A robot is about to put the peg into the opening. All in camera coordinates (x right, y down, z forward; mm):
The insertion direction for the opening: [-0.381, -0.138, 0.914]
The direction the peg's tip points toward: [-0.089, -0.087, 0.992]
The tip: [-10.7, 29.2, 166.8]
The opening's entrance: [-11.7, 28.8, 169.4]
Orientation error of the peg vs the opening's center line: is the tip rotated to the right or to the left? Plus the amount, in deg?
17 deg right
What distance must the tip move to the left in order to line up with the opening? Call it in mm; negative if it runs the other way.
0
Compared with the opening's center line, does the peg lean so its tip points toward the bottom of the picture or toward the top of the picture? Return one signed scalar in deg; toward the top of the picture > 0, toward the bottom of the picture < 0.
-4
